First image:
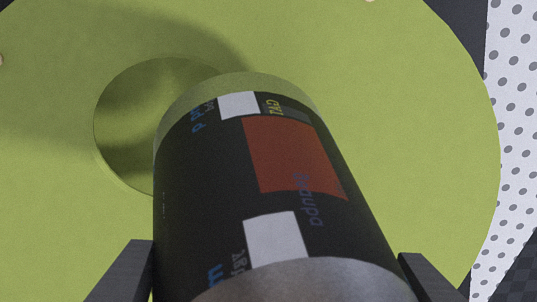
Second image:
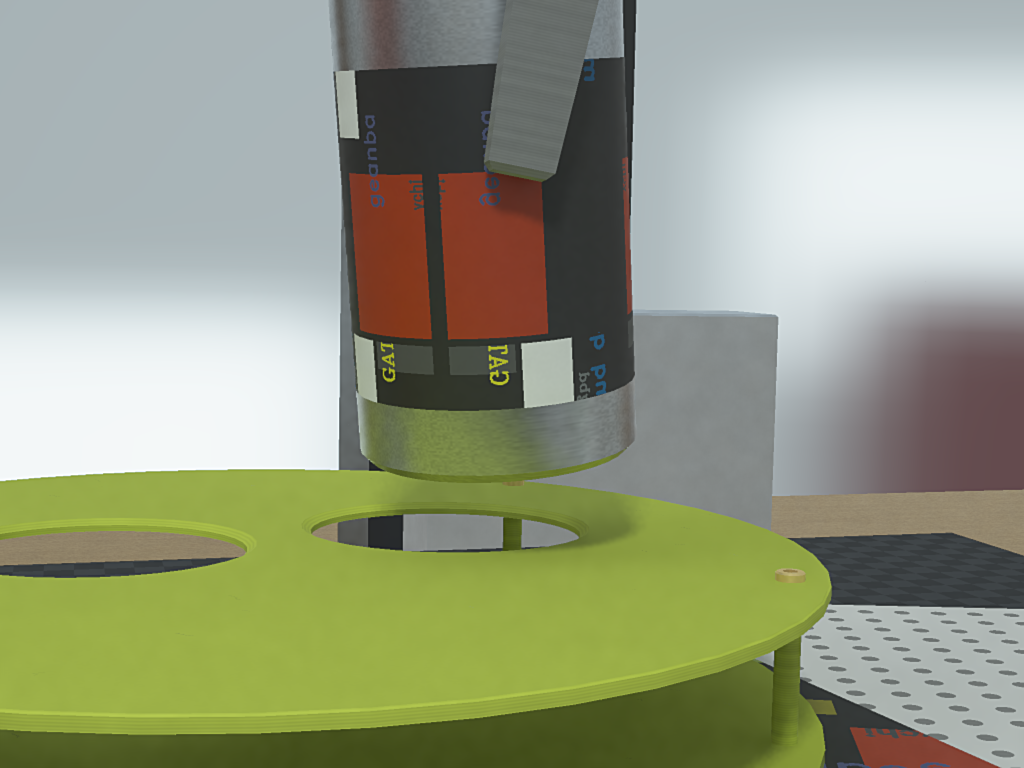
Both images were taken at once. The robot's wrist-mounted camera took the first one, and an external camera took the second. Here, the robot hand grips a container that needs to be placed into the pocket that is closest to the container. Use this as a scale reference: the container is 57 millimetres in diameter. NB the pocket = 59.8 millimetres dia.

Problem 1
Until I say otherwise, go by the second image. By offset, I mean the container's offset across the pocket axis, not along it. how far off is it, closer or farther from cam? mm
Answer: closer, 22 mm
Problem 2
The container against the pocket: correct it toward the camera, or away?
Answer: away
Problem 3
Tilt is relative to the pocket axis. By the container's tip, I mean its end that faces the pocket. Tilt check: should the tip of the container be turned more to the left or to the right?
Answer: left
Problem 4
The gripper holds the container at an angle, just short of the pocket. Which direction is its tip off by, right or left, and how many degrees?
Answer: Right, 4 degrees
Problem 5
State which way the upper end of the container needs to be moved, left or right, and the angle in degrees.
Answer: Right, 4 degrees
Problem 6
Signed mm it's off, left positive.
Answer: -11 mm
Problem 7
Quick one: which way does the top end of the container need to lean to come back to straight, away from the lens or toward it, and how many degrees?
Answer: Away from the lens, 7°
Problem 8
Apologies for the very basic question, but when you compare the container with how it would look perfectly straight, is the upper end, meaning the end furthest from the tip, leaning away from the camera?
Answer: No
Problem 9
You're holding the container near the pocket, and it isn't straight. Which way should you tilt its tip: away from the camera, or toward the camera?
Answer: toward
